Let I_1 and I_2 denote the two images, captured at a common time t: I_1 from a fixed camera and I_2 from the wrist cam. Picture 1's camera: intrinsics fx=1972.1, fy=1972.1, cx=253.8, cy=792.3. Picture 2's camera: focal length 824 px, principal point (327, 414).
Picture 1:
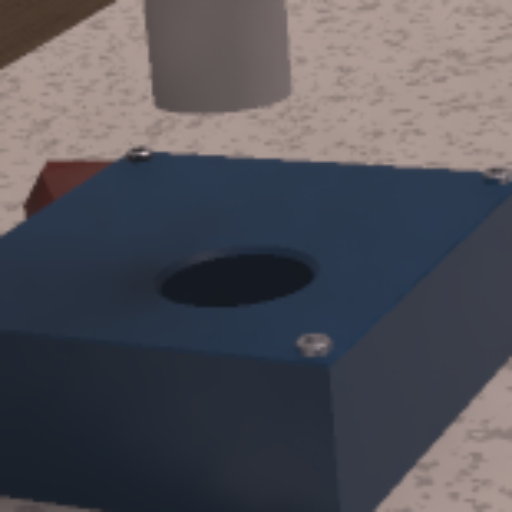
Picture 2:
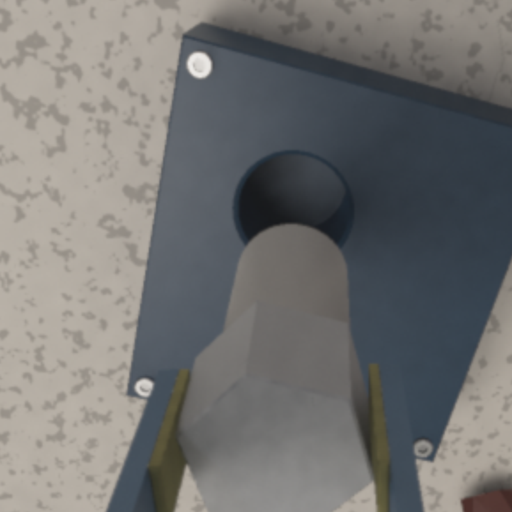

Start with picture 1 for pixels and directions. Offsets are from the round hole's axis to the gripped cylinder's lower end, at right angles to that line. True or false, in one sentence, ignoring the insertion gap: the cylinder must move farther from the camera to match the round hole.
False, it must not move farther from the camera.
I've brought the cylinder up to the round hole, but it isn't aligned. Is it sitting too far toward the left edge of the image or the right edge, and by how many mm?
The right edge, 0.8 mm
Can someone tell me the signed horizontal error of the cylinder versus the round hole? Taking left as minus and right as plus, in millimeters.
+0.8 mm
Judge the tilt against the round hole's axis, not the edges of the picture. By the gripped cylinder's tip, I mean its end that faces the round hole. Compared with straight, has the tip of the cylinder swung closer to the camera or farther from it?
closer
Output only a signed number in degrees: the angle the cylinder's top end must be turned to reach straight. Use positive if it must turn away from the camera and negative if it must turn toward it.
-3.3
